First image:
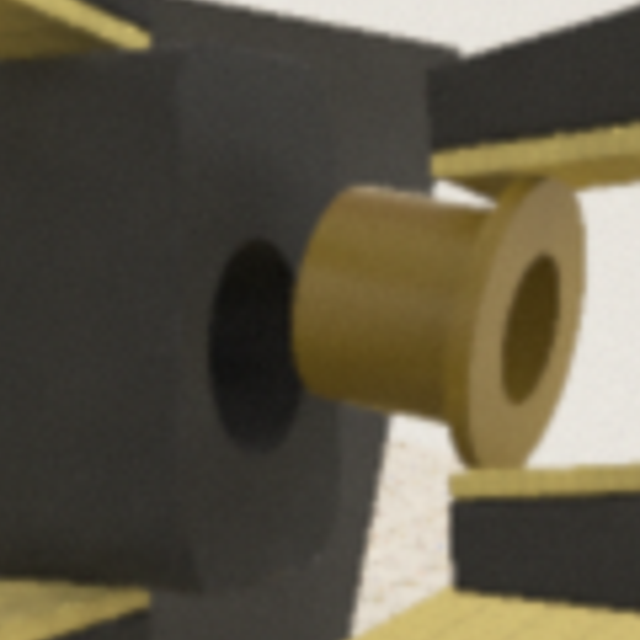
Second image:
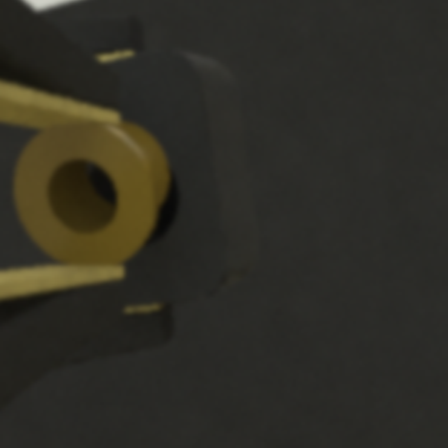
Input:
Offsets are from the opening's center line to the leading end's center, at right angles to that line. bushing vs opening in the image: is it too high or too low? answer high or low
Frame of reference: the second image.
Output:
high

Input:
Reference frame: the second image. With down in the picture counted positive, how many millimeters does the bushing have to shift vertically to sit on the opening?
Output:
4.8 mm

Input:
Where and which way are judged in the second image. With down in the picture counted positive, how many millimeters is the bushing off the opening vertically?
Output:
-4.8 mm

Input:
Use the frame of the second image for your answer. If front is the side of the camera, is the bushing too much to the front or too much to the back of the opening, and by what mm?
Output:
Too much to the front, 1.6 mm.

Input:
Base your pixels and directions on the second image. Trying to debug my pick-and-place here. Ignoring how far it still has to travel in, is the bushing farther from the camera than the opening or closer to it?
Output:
Closer

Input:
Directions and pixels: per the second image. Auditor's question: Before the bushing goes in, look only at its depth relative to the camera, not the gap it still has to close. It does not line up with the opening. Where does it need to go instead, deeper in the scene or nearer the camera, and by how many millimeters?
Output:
Deeper in the scene, 1.6 mm

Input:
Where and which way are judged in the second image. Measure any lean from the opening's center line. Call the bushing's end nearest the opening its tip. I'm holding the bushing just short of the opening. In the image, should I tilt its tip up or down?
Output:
Down
